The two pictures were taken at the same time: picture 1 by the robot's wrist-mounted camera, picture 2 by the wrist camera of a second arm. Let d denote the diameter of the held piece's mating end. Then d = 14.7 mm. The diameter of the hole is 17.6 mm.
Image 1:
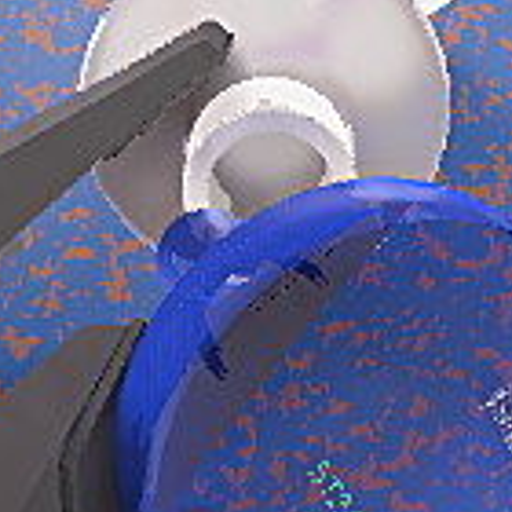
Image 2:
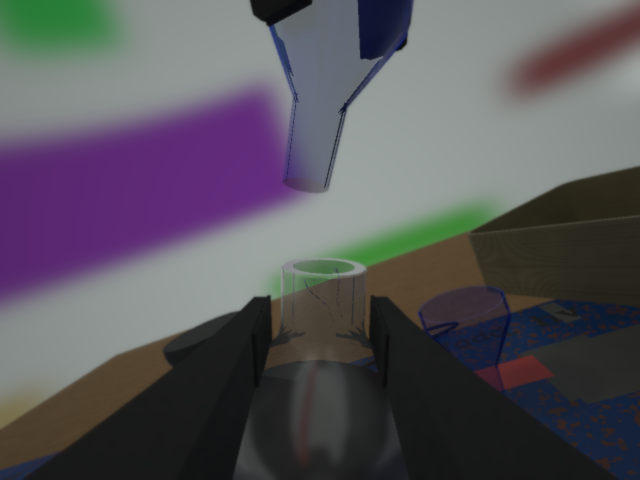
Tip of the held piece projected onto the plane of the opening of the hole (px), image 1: (211, 194)

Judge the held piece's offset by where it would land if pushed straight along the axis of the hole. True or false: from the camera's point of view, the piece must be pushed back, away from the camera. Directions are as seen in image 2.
True
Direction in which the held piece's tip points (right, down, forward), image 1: [-0.39, -0.17, 0.90]
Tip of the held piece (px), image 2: (305, 185)
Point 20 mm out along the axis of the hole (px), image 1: (273, 246)

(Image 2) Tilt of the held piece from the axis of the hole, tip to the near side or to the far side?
Near side

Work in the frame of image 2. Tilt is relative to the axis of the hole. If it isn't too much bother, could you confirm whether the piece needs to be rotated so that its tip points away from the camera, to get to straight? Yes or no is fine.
Yes
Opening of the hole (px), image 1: (271, 192)

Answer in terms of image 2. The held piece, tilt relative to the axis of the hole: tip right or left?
Left
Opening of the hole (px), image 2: (324, 266)
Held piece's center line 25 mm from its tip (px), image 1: (272, 326)
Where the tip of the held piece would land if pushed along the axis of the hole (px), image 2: (304, 270)
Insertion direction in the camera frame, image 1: [-0.09, -0.26, 0.96]
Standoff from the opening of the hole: 0.022 m

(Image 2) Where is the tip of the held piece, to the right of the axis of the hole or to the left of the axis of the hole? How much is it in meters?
0.005 m left

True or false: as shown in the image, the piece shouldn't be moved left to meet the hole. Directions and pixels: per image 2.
True
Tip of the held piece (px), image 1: (204, 256)

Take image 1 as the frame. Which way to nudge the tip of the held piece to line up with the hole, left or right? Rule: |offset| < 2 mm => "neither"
Right

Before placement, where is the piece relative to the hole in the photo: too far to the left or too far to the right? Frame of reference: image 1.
It's too far to the left.
